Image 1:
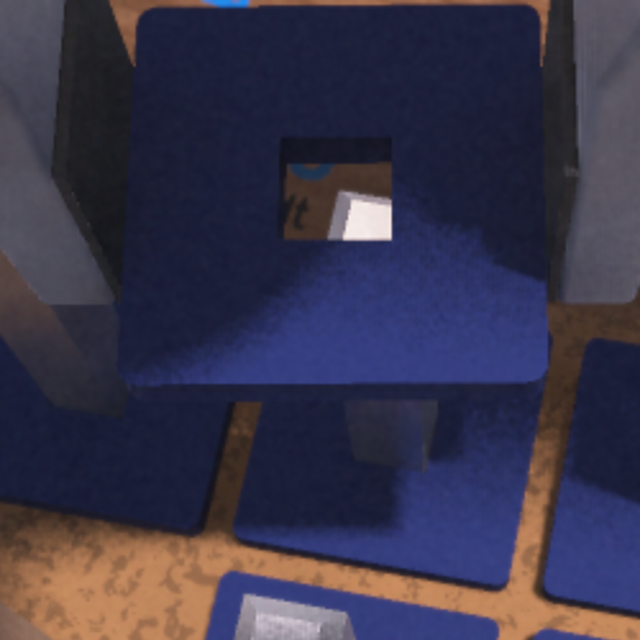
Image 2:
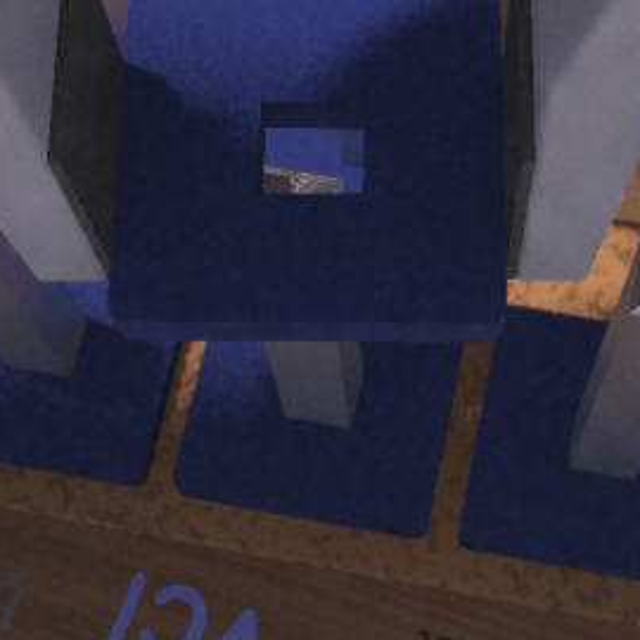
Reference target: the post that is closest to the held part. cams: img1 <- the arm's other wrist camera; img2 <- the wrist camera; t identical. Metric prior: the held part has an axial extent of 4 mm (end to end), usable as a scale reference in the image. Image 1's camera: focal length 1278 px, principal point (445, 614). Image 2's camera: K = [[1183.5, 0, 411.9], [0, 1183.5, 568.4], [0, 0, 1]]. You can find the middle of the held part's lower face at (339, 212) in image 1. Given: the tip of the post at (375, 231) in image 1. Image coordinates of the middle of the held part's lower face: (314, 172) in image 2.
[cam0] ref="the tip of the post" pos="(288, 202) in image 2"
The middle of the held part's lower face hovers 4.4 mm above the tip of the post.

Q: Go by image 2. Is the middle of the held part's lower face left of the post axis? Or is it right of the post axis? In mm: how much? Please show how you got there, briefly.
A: Leading end at (314, 172), post at (288, 202)
Gap along the axis ≈ 4.4 mm
Pushed straight on, it lands at (318, 196)
Its miss has a component of 30.4 px right
Scale that way ≈ 9.75 px/mm
Offset = 30.4 / 9.75 = 3.1 mm
=> Right, 3.1 mm
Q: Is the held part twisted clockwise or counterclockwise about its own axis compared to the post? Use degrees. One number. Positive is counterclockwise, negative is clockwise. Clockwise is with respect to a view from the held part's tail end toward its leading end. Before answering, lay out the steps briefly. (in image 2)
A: Across its leading end, its midline runs from (128, 171) to (500, 173)
Matched to the post, that would run from (133, 140) to (497, 204)
So it's rolled about 11° counterclockwise
=> +11
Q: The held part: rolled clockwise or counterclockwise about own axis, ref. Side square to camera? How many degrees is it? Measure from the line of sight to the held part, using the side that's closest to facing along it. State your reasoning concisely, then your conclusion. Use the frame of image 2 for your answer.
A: Across its leading end, its midline runs from (128, 171) to (500, 173)
Square to the camera, that would run from (128, 191) to (498, 153)
So it's rolled about 7° clockwise
=> Clockwise, 7°
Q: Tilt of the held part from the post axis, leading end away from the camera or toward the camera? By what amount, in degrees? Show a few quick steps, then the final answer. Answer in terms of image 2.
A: Leading end at (314, 172)
10 mm back along its center line: (306, 108)
If it were straight, that would be at (305, 110)
The difference has a component of 1.8 px away from the camera
At about 9.68 px/mm, that's 1.8 / 9.68 = 0.2 mm
Its tail end leans asin(0.2 / 10) = 1° that way, so its leading end points toward the camera
=> Toward, 1°
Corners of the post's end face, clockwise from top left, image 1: (352, 199), (411, 209), (399, 263), (339, 253)
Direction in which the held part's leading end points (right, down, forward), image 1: [0.01, 0.22, 0.98]
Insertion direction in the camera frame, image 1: [0.00, 0.24, 0.97]
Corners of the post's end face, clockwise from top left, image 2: (266, 173), (321, 182), (309, 231), (254, 222)
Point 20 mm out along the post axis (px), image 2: (264, 77)
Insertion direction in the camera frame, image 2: [0.00, 0.24, 0.97]
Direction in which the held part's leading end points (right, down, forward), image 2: [-0.01, 0.26, 0.97]
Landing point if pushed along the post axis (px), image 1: (343, 237)
